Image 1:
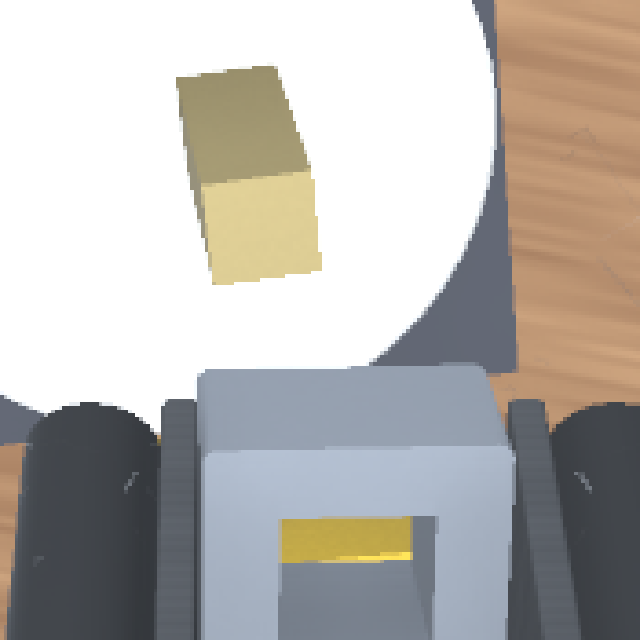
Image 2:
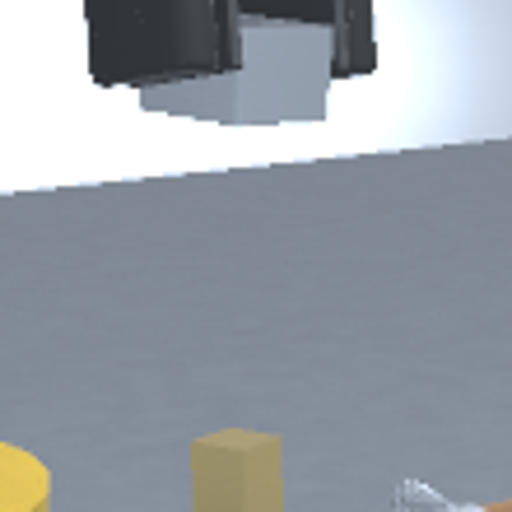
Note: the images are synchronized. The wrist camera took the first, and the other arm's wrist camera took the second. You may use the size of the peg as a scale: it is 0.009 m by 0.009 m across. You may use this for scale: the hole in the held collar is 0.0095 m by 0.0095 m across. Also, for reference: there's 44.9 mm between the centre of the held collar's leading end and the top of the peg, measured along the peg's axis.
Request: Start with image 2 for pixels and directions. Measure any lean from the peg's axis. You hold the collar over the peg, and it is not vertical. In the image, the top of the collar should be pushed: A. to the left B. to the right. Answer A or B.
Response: A

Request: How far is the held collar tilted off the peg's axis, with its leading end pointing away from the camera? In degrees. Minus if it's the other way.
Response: 0

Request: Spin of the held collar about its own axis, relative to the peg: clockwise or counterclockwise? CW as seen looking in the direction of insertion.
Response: Clockwise

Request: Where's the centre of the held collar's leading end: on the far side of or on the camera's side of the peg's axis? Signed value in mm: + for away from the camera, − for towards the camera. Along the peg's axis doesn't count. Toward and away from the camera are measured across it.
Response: -0.1
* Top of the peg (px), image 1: [262, 229]
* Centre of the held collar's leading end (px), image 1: [339, 496]
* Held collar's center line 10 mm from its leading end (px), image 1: [352, 567]
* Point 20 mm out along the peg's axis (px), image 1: [293, 335]
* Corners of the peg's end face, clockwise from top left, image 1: [201, 185], [312, 169], [322, 271], [213, 287]
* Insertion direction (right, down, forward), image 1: [-0.10, -0.44, 0.89]
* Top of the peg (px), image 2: [236, 438]
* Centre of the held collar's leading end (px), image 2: [232, 115]
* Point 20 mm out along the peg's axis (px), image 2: [234, 297]
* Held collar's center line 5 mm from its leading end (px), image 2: [234, 78]
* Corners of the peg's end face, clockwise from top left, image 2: [191, 441], [230, 427], [282, 436], [243, 450]
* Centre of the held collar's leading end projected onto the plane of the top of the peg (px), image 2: [237, 439]
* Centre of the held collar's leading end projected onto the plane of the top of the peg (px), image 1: [262, 227]
